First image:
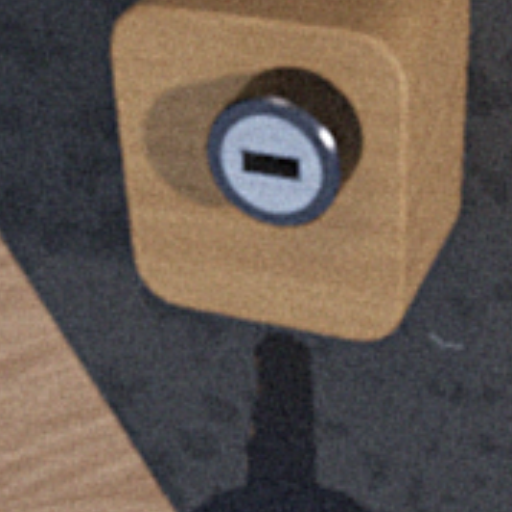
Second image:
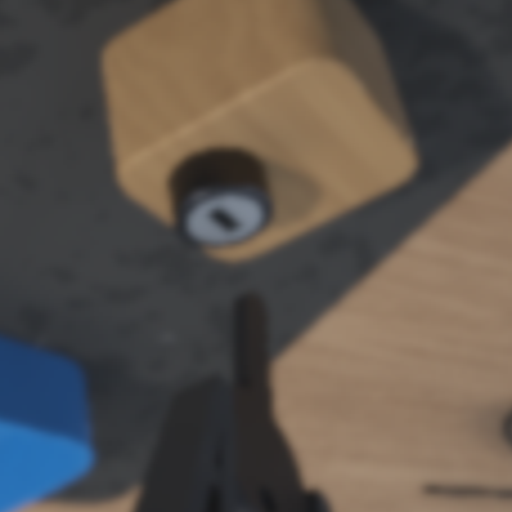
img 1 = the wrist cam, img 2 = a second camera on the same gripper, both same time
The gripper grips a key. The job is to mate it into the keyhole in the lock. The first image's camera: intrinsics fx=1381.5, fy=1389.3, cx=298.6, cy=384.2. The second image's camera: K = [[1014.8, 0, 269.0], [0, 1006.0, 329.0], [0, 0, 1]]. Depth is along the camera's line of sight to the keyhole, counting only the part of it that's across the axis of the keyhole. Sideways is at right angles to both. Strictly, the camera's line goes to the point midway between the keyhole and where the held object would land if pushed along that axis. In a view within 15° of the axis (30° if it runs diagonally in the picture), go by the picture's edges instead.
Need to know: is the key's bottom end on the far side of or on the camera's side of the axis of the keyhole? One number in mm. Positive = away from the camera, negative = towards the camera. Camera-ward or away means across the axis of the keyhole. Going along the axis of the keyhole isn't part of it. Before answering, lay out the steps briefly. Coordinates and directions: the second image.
The second image: tip at (253, 299), keyhole at (224, 220)
The first image: tip at (278, 341), keyhole at (271, 165)
Let g be the gap along the axis, d the offset away from the second image's camera, and s the offset to the right in the second image
s ≈ 2.0 mm
In the second image it looks 12.8 mm out along the axis: 0.81 g + 0.59 d = 12.8
In the first image it looks 12.9 mm across the axis (right is positive): -0.99 d + 0.17 s = 12.9
Solving: g = 25.0 mm, d = -12.7 mm
So: -12.7
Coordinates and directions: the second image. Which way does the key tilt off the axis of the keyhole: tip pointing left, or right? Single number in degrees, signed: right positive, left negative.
7
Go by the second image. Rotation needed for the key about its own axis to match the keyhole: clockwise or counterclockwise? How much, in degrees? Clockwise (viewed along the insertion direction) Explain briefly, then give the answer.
Across its tip, its midline runs from (246, 302) to (260, 296)
Matched to the keyhole, that would run from (246, 303) to (260, 295)
So it's rolled about 2° clockwise
So: counterclockwise, 2 deg
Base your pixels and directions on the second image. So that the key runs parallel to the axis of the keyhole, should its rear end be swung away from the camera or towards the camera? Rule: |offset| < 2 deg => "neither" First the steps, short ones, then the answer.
If it were straight, the key would be seen about 59° from end-on
It's seen about 38° from end-on
Its rear end leans 59 - 38 = 21° towards the camera, so its tip points away from the camera
So: away
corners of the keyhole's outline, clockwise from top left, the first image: (240, 148), (300, 158), (301, 181), (242, 172)
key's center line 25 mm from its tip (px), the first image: (280, 499)
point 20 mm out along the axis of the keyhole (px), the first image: (206, 245)
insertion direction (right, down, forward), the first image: [0.35, -0.57, 0.74]
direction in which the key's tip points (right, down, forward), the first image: [-0.02, -0.64, 0.77]
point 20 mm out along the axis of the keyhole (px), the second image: (243, 315)
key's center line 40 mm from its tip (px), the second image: (255, 499)
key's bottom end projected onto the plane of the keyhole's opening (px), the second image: (227, 173)
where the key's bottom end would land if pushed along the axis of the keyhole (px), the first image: (351, 230)
